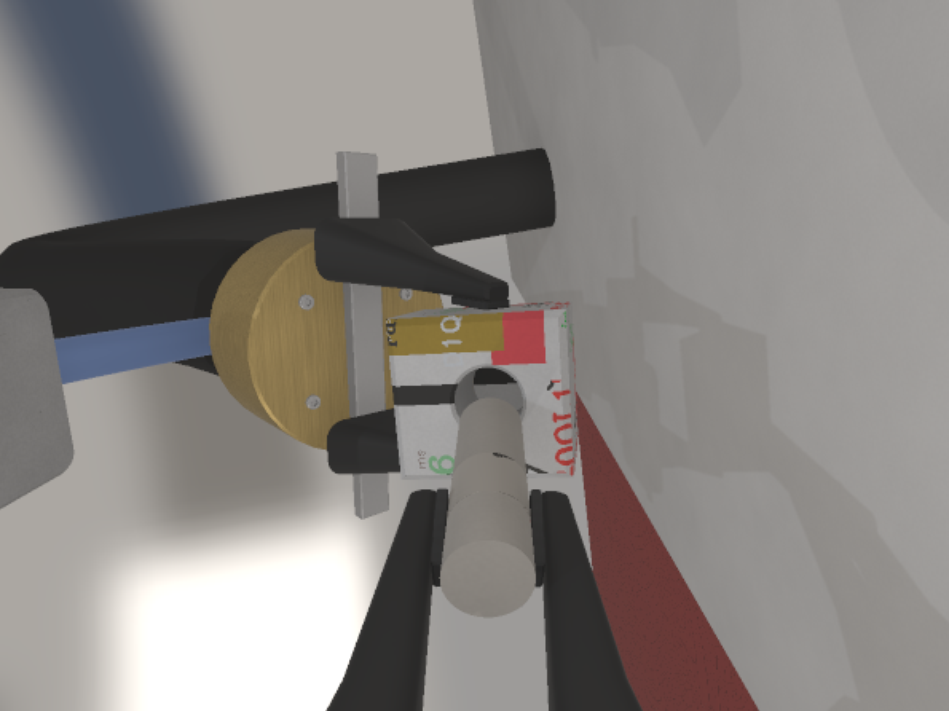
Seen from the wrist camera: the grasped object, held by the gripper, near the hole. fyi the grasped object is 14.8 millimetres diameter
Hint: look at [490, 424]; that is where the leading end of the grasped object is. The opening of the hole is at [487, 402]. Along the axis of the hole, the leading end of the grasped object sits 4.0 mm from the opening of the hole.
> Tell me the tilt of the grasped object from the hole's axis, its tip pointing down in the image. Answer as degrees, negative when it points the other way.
-11
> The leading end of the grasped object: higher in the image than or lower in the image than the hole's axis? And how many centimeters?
Lower, 0.45 cm
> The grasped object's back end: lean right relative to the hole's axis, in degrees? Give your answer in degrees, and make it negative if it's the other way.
9
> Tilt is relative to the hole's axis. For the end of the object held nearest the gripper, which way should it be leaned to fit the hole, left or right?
left
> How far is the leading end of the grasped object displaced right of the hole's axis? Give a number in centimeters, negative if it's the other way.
0.13
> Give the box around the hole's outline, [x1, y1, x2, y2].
[453, 368, 522, 436]
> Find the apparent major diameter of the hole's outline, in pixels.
70 px
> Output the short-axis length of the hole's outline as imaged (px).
67 px
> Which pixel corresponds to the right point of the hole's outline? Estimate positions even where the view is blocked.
[522, 403]
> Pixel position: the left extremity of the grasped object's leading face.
[462, 425]
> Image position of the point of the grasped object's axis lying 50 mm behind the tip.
[488, 560]
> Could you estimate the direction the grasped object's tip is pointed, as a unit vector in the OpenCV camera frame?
[-0.01, -0.38, 0.93]
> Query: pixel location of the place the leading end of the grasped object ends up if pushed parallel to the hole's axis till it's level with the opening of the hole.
[493, 420]
